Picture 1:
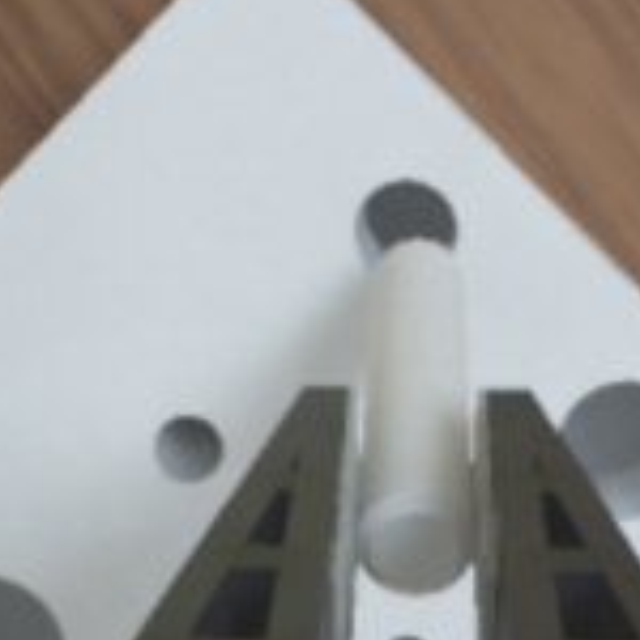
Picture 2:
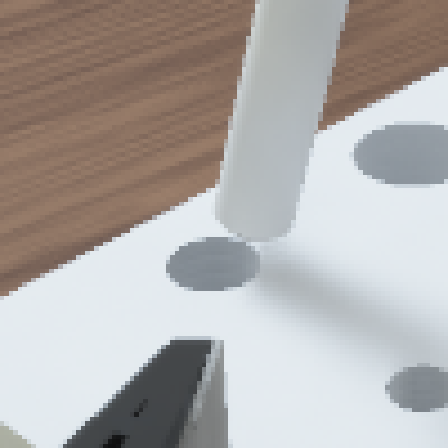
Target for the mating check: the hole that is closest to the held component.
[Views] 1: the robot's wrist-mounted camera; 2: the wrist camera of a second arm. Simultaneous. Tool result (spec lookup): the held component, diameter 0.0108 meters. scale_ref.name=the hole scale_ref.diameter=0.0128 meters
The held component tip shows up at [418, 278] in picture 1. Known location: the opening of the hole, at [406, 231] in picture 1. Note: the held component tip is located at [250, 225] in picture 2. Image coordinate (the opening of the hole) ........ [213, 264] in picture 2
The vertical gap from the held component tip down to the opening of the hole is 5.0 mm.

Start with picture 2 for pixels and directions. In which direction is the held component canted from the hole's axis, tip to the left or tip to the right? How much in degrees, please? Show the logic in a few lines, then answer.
Tip at [250, 225]
30 mm back along its center line: [297, 23]
If it were straight, that would be at [233, 19]
The difference has a component of 63.7 px to the right
At about 8.22 px/mm, that's 63.7 / 8.22 = 7.7 mm
Its tail end leans asin(7.7 / 30) = 15° that way, so its tip points to the left
Final answer: Left, 15°

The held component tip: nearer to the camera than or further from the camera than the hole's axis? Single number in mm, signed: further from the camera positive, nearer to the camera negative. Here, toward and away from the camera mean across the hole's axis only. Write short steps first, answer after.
Tip at [250, 225], hole at [213, 264]
Gap along the axis ≈ 5.0 mm
Pushed straight in, it lands at [253, 256]
Its miss has a component of 4.2 px further from the camera
Scale that way ≈ 4.25 px/mm
Offset = 4.2 / 4.25 = 1.0 mm
Final answer: +1.0

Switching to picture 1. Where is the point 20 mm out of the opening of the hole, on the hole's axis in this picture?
[400, 246]

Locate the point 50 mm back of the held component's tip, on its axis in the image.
[416, 468]

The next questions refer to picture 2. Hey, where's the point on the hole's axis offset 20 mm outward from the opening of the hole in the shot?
[200, 134]

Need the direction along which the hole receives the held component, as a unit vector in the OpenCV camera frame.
[0.00, 0.77, 0.64]

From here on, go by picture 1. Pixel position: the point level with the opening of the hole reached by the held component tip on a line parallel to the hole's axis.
[419, 273]

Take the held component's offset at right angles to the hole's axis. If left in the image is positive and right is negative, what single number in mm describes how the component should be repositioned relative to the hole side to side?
+1.6 mm

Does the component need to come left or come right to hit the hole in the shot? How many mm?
Left, 1.6 mm

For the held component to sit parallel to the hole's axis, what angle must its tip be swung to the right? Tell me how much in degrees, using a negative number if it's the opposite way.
+1
